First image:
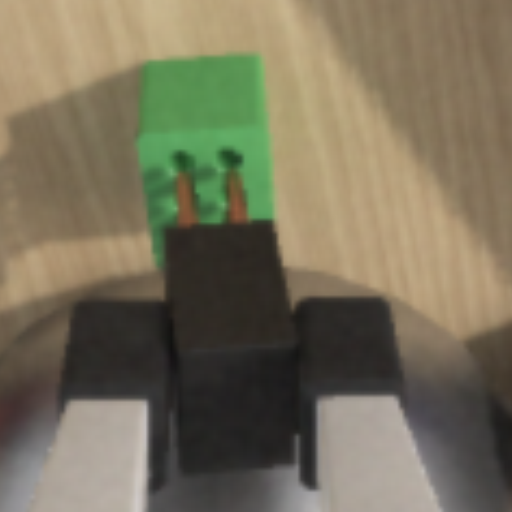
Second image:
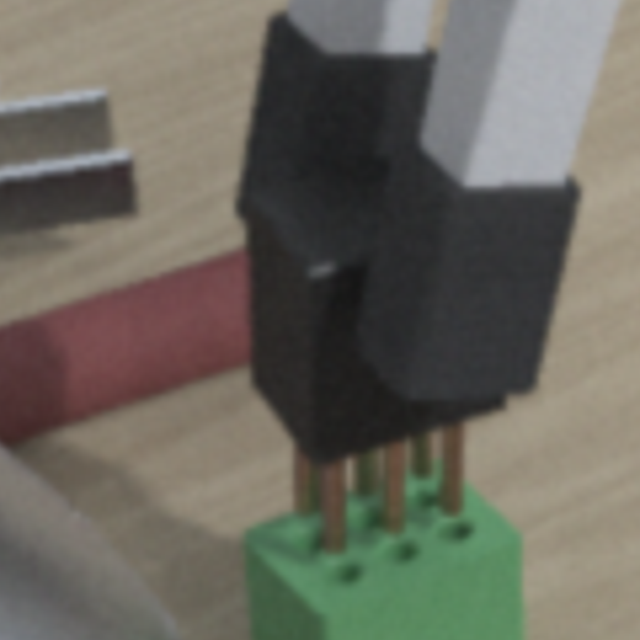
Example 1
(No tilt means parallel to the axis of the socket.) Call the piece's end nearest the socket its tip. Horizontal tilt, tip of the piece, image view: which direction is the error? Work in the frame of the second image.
Left
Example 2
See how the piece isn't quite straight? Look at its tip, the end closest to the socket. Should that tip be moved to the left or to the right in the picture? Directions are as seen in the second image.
Right
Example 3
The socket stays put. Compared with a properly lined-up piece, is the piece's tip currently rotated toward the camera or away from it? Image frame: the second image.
The tip is rotated 5° away from the camera.
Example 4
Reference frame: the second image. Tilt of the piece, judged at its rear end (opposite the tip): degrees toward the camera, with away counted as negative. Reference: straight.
5°
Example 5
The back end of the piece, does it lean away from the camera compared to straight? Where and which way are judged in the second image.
No
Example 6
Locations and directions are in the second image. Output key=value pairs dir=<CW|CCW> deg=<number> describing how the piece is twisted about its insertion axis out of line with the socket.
dir=CW deg=5
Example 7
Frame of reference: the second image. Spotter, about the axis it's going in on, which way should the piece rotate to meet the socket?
Counterclockwise
